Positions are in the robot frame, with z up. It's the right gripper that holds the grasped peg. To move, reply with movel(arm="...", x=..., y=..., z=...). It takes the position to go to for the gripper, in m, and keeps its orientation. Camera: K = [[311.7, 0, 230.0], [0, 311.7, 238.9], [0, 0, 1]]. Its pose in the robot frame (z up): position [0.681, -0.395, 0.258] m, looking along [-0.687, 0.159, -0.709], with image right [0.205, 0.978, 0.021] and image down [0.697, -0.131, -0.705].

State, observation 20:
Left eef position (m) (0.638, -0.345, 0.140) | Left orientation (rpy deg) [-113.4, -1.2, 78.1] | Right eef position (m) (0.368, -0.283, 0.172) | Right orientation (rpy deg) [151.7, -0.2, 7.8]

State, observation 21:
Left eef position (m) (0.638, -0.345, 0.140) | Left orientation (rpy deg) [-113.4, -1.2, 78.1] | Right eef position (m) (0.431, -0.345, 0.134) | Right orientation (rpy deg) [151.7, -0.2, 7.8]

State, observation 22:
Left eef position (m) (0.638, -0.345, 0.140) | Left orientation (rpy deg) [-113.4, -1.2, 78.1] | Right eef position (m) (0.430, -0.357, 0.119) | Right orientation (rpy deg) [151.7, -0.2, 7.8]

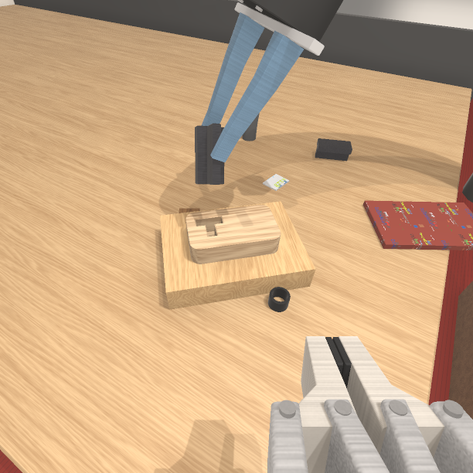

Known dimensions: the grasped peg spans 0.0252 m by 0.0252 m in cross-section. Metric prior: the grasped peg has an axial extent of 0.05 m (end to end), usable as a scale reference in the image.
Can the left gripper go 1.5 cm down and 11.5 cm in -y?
movel(arm="left", x=0.638, y=-0.460, z=0.125)
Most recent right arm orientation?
[151.7, -0.2, 7.8]
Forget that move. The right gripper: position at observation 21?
(0.431, -0.345, 0.134)
